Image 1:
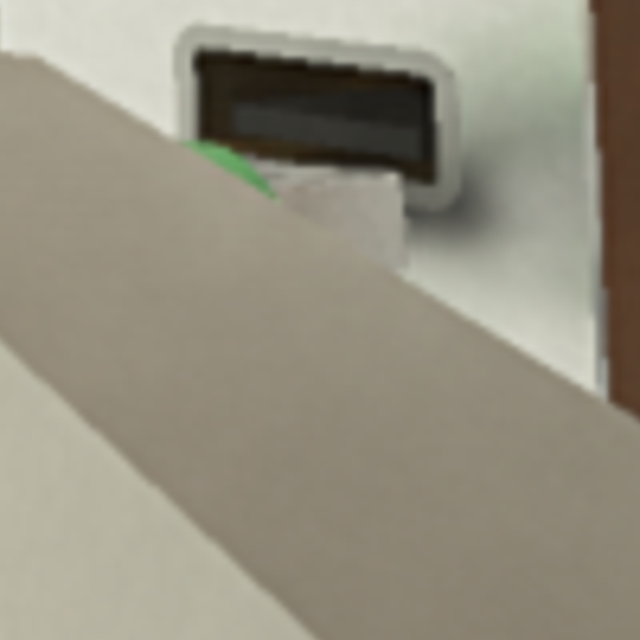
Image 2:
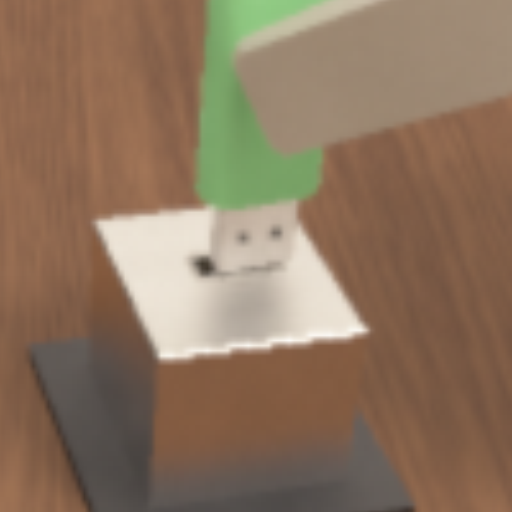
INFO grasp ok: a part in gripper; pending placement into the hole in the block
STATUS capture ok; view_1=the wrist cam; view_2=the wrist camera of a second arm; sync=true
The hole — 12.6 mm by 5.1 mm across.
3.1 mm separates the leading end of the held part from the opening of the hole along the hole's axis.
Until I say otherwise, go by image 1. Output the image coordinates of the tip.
(289, 213)
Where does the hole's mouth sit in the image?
(312, 113)
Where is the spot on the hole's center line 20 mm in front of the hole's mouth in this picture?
(24, 147)
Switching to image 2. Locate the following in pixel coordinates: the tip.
(250, 259)
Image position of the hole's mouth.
(235, 262)
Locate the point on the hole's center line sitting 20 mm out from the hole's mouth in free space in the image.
(245, 147)
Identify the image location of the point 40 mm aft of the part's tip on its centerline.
(273, 12)
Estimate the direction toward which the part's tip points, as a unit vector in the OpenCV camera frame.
[-0.03, 0.77, 0.64]
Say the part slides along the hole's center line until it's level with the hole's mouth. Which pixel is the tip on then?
(249, 277)
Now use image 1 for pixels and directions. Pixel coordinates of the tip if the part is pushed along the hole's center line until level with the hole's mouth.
(332, 207)
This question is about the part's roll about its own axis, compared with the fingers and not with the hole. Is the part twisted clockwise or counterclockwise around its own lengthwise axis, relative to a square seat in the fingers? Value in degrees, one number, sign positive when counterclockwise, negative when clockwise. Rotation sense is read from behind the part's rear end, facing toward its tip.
22
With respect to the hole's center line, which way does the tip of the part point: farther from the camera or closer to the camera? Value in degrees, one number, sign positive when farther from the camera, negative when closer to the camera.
0
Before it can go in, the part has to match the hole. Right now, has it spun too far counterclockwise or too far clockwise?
counterclockwise
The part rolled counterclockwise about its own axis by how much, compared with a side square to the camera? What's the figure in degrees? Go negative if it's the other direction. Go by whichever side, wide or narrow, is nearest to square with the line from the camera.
-11
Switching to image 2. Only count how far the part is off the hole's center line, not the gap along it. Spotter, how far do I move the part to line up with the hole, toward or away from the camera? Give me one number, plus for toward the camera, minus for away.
-3.7 mm
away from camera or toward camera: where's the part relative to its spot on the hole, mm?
toward camera, 3.7 mm
